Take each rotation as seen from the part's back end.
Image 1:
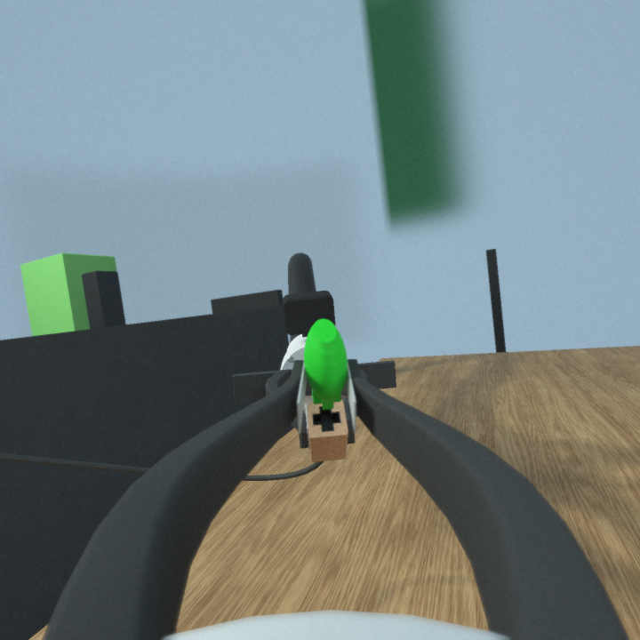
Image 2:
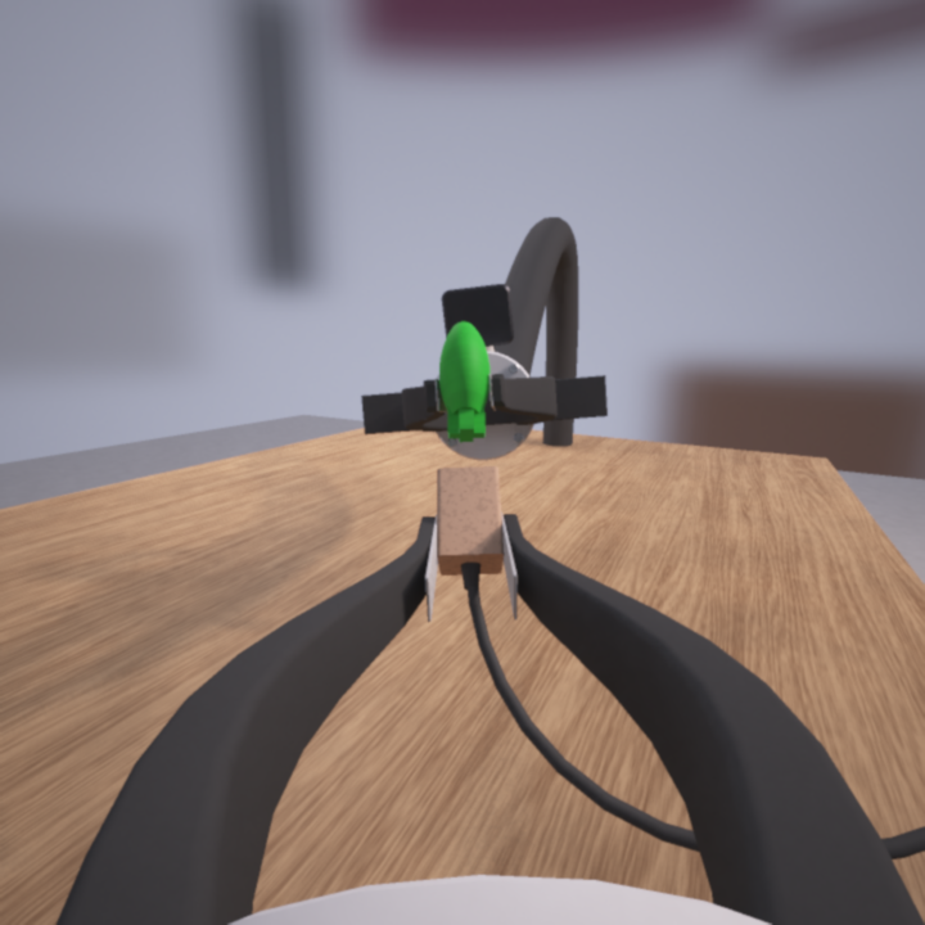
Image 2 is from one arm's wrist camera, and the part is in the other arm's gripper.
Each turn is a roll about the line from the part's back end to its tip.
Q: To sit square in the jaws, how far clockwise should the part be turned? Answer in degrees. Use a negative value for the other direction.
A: 7
